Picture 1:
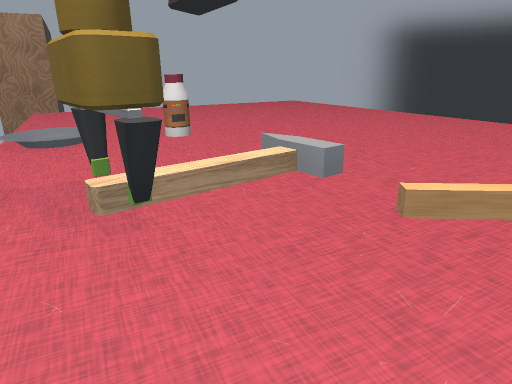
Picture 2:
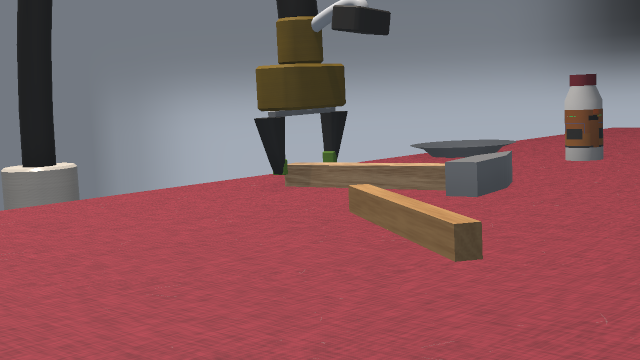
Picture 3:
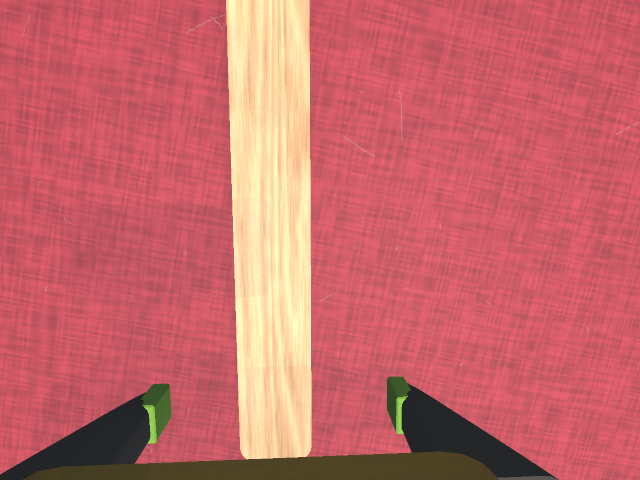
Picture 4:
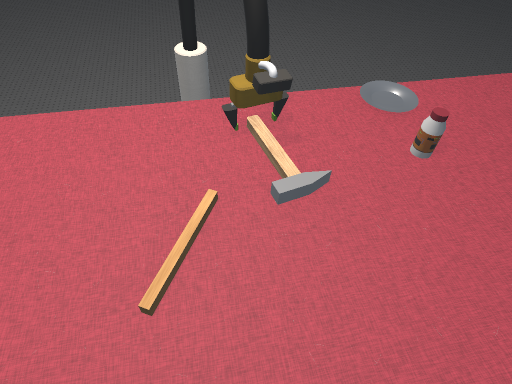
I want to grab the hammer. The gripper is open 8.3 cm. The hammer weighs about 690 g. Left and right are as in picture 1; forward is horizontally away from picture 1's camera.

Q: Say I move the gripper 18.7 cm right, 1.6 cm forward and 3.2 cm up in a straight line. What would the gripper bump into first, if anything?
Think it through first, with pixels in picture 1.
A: Path of the gripper's tip: [119, 186] to [357, 138]
Height above the table: 1.6 cm to 4.8 cm
Nothing is in the way.
Answer: Nothing
